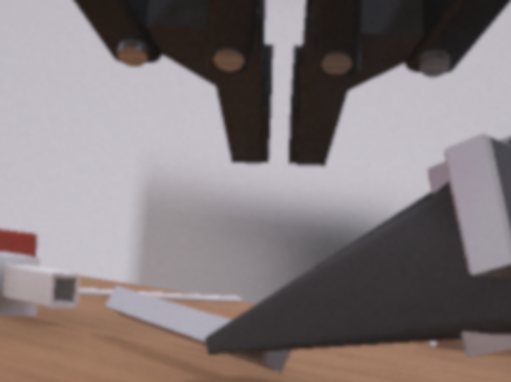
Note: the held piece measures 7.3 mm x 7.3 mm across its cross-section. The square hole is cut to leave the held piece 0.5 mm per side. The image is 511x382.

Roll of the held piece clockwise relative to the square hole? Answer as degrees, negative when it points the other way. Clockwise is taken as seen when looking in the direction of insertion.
+26
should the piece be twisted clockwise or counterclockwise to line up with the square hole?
counterclockwise
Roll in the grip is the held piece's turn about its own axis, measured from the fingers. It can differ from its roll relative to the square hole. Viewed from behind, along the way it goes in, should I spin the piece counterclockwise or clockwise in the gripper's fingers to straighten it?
counterclockwise
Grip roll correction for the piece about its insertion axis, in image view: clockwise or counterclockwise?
counterclockwise
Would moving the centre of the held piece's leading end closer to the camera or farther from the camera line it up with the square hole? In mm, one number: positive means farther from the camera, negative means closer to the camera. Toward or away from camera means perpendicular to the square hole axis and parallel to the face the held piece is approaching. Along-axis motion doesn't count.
-4.0
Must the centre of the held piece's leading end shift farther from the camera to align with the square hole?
no
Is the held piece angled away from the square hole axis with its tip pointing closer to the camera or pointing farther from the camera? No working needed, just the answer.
farther
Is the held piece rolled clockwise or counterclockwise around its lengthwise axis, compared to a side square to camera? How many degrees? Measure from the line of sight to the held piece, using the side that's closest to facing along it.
clockwise, 12°
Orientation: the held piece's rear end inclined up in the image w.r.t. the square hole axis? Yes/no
no
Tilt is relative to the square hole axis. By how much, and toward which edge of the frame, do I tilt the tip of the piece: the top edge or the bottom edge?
3° toward the bottom edge
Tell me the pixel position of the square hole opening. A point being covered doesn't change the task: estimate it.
[64, 290]
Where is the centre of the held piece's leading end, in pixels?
[119, 301]
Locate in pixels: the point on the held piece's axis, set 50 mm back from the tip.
[204, 329]
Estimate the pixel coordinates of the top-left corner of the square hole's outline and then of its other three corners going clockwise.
[55, 277], [76, 278], [74, 303], [53, 302]
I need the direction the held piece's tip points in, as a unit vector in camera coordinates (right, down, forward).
[-0.59, -0.20, 0.78]
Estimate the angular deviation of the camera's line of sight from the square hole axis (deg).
37°
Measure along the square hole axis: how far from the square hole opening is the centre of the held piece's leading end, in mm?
23.3 mm
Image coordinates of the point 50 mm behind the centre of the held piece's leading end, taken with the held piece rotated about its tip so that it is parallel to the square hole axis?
[237, 324]
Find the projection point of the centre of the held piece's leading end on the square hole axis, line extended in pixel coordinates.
[110, 299]
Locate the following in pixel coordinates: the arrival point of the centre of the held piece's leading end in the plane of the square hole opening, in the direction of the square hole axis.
[74, 292]
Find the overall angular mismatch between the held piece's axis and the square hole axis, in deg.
14°
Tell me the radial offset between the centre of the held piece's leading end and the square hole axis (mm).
4.0 mm
